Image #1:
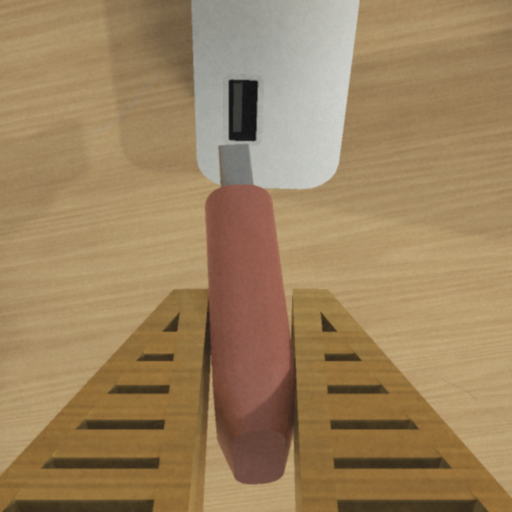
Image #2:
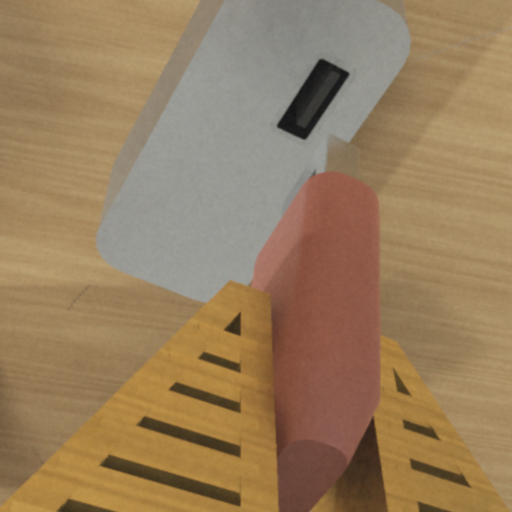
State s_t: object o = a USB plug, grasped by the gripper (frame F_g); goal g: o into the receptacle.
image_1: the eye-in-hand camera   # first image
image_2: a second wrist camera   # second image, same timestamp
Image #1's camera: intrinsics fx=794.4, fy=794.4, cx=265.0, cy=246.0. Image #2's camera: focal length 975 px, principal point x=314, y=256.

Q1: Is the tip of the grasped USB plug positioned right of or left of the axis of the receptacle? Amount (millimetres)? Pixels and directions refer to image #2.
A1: right, 1 mm

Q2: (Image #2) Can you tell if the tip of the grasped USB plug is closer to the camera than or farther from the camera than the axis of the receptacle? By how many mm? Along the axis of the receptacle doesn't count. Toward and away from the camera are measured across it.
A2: farther, 1 mm

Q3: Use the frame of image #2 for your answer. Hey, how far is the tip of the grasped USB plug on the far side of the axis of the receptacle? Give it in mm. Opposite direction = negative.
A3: 1

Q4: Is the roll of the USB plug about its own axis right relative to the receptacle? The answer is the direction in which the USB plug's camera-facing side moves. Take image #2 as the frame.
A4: no

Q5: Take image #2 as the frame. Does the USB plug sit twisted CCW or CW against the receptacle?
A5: It sits twisted 2° CCW.

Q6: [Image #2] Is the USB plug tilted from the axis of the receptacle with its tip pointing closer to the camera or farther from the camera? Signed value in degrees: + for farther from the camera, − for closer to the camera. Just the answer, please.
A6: 3

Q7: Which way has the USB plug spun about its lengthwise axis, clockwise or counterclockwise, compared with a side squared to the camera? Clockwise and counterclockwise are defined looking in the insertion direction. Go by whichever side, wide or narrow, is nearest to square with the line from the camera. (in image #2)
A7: clockwise
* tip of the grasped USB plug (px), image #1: x=234, y=175
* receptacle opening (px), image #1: x=242, y=111
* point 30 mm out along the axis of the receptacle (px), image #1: x=238, y=240
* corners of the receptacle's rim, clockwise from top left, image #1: x=228, y=79, x=258, y=79, x=256, y=141, x=228, y=140
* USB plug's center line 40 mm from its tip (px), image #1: x=254, y=402
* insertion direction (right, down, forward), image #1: [0.00, -0.71, 0.70]
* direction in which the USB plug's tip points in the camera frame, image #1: [-0.08, -0.71, 0.70]
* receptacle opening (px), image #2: x=312, y=100
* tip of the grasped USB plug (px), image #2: x=320, y=176
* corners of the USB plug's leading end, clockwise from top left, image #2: x=327, y=131, x=360, y=147, x=313, y=218, x=282, y=203
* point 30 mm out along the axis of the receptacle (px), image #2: x=318, y=241
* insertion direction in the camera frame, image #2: [-0.02, -0.65, 0.76]
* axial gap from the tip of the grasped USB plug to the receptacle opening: 17 mm
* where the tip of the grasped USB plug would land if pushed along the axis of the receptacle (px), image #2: x=317, y=104
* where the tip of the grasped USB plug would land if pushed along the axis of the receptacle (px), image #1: x=237, y=109
